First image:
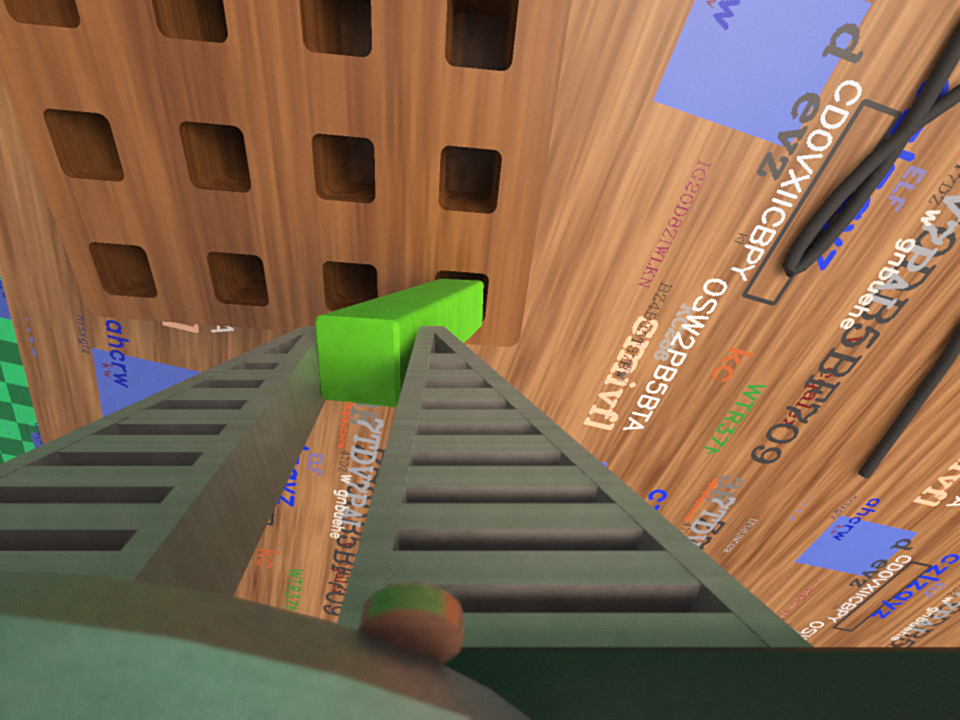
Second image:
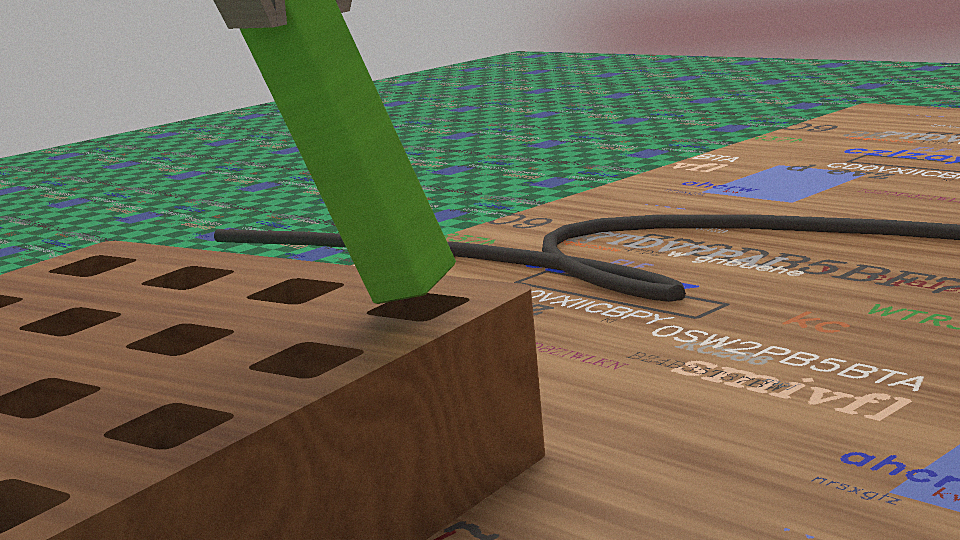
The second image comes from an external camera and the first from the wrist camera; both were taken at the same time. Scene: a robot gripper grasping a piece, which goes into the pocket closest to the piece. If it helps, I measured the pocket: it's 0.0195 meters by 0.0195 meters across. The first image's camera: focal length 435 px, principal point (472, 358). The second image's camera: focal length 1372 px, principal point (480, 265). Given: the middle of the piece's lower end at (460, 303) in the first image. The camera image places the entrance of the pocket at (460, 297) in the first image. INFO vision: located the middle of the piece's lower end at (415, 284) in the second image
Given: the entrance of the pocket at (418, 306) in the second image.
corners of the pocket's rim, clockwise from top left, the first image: (435, 269), (489, 274), (484, 323), (433, 319)
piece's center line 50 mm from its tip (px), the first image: (411, 330)
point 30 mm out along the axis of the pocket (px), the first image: (458, 332)
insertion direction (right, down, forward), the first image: [0.00, -0.49, 0.87]
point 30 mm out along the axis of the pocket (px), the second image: (405, 184)
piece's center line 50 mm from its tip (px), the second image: (326, 96)
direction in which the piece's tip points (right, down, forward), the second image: [0.39, 0.87, 0.31]
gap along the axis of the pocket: 0.55 cm
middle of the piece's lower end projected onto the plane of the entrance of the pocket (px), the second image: (418, 306)
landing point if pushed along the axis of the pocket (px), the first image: (460, 297)
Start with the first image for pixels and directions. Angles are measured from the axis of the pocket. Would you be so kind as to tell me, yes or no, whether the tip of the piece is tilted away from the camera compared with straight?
Yes
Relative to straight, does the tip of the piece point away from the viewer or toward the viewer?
away
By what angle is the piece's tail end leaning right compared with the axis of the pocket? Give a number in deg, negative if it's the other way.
-13
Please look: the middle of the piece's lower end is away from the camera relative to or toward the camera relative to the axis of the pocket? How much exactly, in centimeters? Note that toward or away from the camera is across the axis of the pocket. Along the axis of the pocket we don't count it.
0.00 cm
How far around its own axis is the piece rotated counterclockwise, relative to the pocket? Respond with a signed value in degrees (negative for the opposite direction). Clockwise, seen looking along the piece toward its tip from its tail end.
5
